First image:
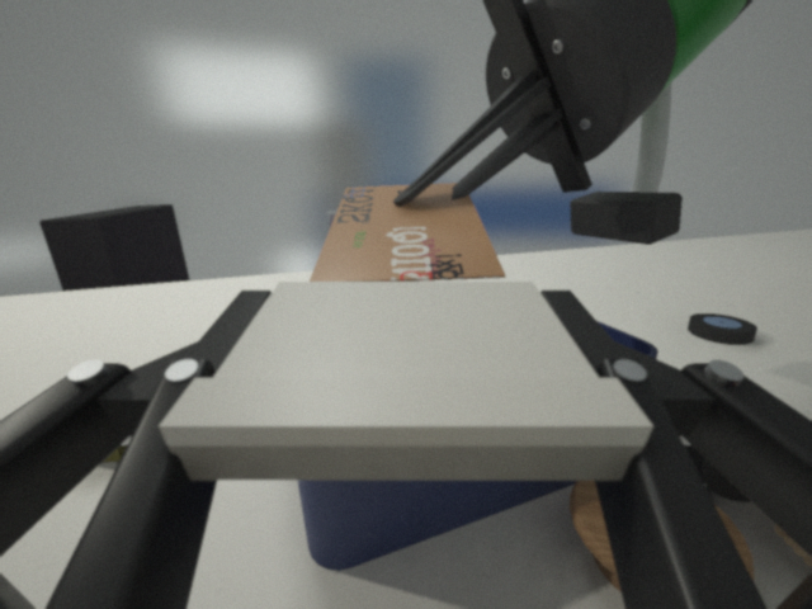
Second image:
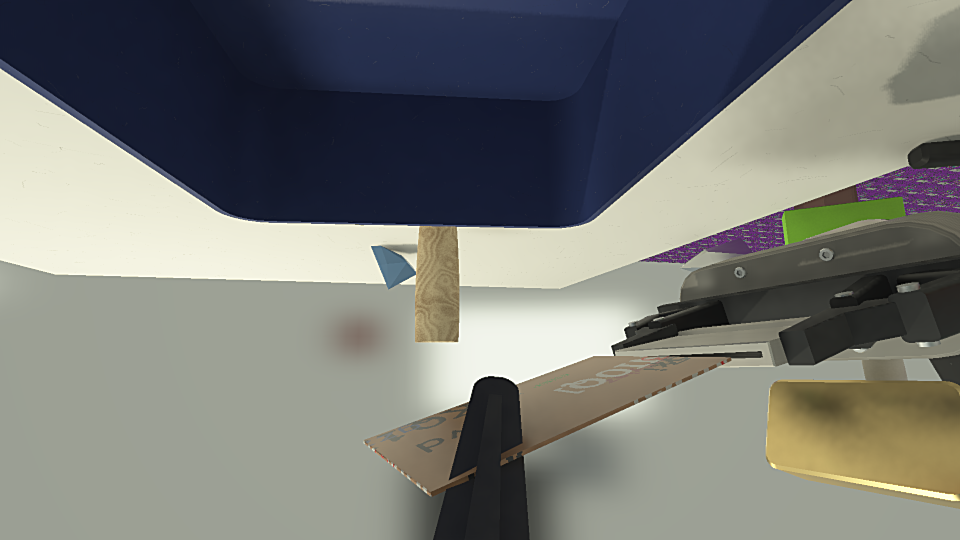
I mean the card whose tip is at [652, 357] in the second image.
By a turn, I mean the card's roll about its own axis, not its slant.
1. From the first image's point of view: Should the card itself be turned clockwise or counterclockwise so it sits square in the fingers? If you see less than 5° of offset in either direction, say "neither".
counterclockwise

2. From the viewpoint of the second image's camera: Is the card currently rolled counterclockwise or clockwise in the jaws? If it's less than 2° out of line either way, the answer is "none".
counterclockwise
